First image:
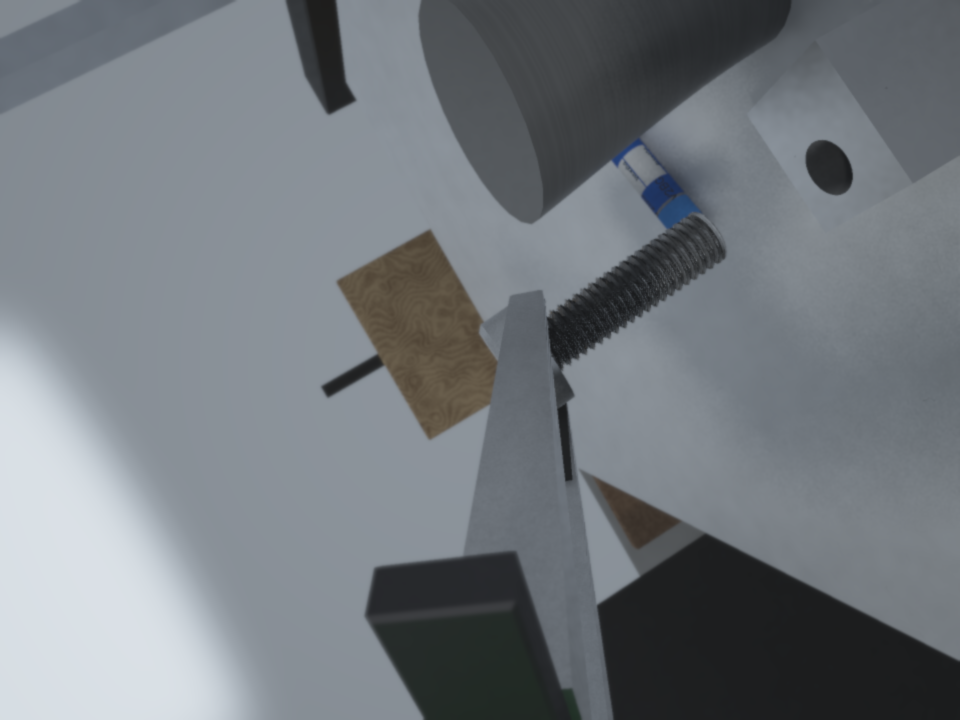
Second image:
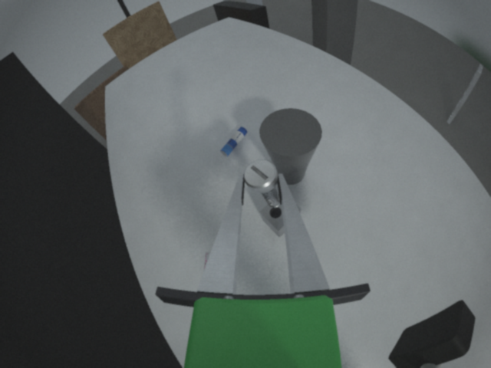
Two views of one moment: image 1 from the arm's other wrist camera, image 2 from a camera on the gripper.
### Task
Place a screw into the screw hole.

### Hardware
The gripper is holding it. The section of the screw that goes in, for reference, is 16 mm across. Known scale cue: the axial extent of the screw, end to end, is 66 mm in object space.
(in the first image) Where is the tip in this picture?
(709, 235)
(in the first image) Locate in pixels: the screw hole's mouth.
(828, 167)
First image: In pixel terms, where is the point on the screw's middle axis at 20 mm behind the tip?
(647, 277)
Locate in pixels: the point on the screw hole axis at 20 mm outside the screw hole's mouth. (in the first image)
(770, 202)
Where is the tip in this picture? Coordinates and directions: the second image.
(274, 201)
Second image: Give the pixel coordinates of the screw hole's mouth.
(275, 212)
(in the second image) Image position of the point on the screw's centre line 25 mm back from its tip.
(269, 192)
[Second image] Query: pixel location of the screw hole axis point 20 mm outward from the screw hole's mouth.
(274, 207)
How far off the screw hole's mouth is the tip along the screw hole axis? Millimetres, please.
39.9 mm
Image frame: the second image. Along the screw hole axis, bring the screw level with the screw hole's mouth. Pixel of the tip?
(275, 211)
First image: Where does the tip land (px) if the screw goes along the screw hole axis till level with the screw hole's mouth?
(826, 166)
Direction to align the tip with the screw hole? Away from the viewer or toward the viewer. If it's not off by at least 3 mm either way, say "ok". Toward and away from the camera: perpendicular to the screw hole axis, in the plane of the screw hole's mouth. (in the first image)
ok
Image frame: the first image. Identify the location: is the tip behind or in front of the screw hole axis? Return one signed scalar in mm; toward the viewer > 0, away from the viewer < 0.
-0.2
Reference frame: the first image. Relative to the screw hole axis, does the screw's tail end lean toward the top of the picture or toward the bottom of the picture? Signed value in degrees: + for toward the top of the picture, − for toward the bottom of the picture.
-4.1
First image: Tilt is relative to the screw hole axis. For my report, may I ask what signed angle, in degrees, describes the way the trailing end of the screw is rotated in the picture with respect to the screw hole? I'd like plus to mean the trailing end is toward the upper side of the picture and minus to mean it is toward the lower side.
-4.1°
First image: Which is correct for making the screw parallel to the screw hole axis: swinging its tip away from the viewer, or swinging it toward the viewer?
Away
